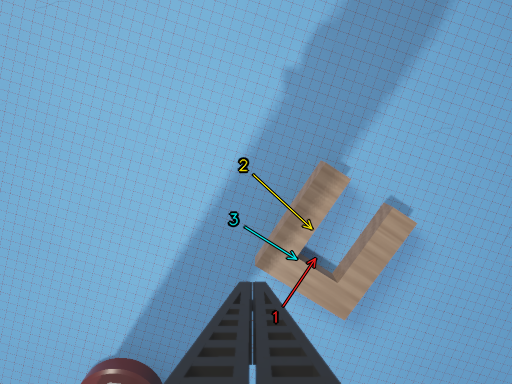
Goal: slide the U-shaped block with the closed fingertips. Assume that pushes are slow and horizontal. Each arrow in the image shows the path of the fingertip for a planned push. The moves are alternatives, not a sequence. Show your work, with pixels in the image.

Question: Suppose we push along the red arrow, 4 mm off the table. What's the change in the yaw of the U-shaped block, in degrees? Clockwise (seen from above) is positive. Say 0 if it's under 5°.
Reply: Center of mass: (328, 247)
Path: (283, 306) to (315, 258)
Looking along the push, its line passes 2 mm left of the center of mass.
That leaves almost no lever to turn it.
Answer: 0

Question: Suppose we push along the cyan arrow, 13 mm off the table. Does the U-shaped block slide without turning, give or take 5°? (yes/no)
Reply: Center of mass: (328, 247)
Path: (245, 227) to (296, 259)
Looking along the push, its line passes 26 mm right of the center of mass.
Pushing on the right turns it counterclockwise.
Answer: no
